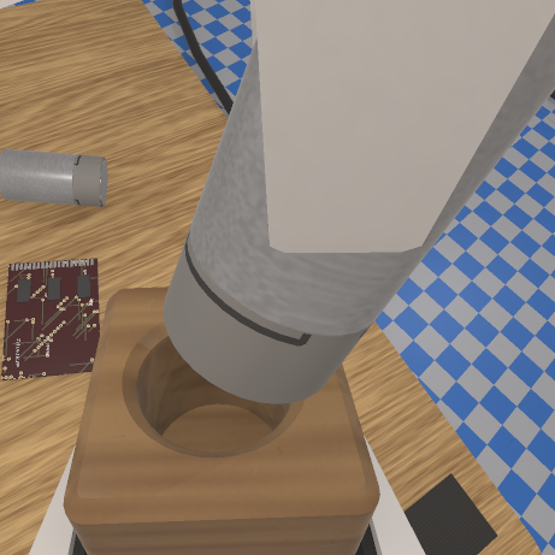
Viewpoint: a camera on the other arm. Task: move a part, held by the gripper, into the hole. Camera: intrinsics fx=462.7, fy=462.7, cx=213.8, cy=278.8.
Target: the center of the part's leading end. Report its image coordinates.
[249, 327]
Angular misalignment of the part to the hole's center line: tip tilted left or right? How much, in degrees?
19.7 degrees left
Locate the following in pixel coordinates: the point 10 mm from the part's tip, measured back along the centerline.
[276, 277]
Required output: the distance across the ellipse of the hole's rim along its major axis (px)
161
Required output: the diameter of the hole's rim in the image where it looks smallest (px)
129
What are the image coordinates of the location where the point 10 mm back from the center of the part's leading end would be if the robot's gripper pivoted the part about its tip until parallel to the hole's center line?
[251, 274]
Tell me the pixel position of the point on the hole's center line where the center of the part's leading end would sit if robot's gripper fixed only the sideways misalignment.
[212, 320]
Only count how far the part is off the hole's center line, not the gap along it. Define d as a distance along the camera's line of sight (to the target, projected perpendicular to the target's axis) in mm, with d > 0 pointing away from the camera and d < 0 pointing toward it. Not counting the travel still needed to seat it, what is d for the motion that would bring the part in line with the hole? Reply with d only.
2
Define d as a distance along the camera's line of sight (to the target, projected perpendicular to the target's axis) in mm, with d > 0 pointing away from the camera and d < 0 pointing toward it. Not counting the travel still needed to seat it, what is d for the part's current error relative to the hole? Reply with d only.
-2
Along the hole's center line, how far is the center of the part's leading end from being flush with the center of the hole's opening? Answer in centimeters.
1.2 cm
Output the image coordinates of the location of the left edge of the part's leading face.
[163, 306]
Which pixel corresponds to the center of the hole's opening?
[214, 371]
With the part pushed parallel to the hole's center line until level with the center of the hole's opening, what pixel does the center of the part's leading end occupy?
[248, 379]
